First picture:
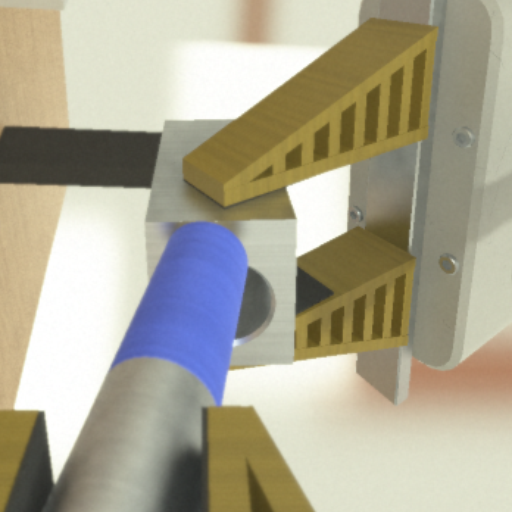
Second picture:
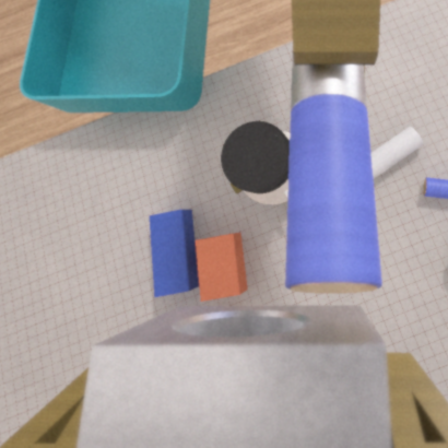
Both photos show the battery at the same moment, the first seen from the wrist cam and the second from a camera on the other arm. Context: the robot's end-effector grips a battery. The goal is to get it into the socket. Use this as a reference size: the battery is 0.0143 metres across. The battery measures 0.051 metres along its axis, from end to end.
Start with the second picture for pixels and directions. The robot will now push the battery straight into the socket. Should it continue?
No. Tilt the battery's back end 11.5 degrees toward the viewer, pivoting on its tip. Shift the battery 12.7 mm to the left and 2.3 mm toward the viewer. Then push it straight in.
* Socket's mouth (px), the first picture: (225, 304)
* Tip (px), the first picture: (206, 257)
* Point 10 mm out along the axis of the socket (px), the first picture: (227, 346)
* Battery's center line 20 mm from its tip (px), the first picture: (178, 344)
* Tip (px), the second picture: (333, 289)
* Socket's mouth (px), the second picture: (243, 321)
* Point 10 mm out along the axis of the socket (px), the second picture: (247, 244)
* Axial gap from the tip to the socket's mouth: 3.7 mm
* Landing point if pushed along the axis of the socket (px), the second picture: (334, 316)
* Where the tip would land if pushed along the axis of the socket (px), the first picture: (206, 245)
